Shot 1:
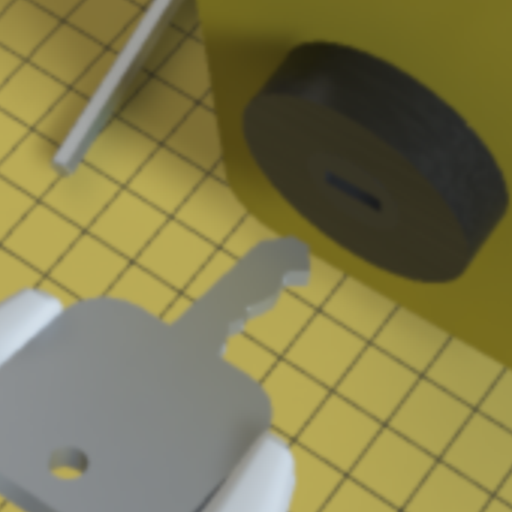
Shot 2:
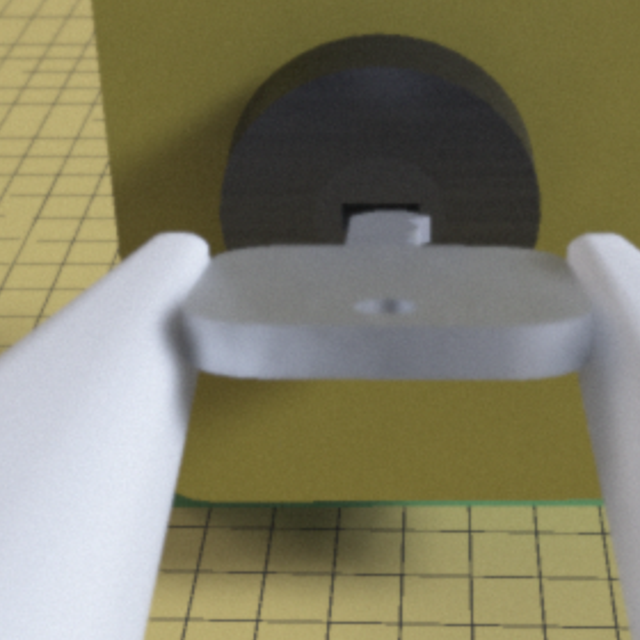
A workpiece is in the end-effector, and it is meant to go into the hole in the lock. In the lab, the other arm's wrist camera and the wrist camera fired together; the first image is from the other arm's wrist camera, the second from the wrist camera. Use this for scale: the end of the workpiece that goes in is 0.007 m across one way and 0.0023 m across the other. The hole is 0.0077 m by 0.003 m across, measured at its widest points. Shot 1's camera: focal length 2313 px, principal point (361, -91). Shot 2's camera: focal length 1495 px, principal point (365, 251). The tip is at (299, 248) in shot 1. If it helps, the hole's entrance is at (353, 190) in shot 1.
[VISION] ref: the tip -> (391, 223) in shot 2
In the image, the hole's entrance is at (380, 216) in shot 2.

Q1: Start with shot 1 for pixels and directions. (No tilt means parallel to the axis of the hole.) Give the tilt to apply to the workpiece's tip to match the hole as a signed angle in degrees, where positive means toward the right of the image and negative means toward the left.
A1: -7°

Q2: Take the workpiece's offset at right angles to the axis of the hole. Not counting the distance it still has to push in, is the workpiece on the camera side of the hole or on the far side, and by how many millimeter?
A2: On the camera side, 5.7 mm.

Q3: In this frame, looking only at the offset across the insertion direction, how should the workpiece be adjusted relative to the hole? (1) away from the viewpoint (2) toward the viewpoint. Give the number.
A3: 1

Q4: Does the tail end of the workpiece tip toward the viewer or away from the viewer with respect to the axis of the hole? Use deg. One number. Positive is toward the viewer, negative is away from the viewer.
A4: 17
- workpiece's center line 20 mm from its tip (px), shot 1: (191, 351)
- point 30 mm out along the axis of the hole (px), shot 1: (200, 390)
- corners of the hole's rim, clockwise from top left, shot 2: (340, 203), (419, 202), (419, 229), (341, 230)
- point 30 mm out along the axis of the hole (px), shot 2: (378, 389)
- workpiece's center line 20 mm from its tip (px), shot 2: (389, 267)
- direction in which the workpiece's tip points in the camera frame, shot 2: [0.02, -0.19, 0.98]
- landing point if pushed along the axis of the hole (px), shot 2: (390, 165)
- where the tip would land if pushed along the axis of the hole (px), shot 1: (359, 169)
